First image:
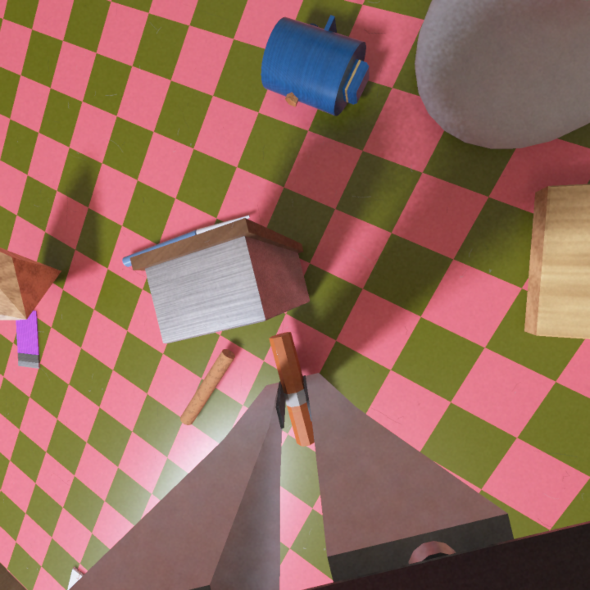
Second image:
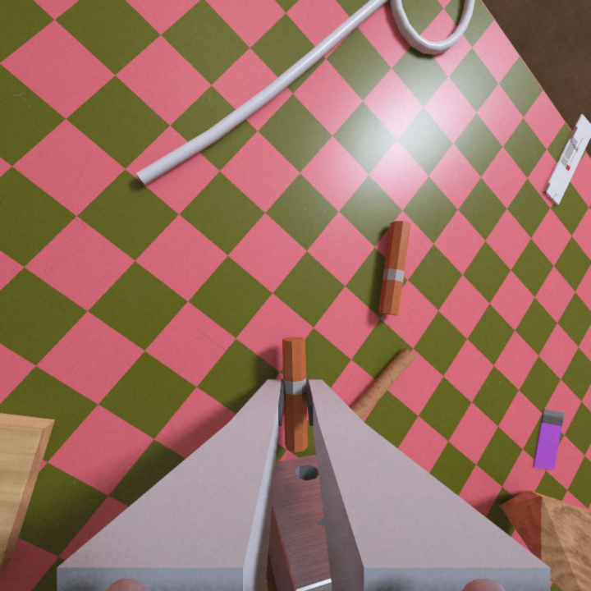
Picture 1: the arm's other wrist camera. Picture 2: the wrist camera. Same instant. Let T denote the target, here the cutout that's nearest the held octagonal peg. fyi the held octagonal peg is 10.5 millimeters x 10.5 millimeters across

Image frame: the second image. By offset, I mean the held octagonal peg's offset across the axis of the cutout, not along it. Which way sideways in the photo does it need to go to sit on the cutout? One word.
right
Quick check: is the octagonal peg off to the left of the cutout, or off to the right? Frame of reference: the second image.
It's off to the left.
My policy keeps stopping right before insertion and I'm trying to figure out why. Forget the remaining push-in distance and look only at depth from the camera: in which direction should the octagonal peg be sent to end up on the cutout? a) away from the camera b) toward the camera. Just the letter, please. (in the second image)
b
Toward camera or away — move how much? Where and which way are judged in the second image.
1.2 mm toward the camera.
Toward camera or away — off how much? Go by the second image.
1.2 mm away from the camera.
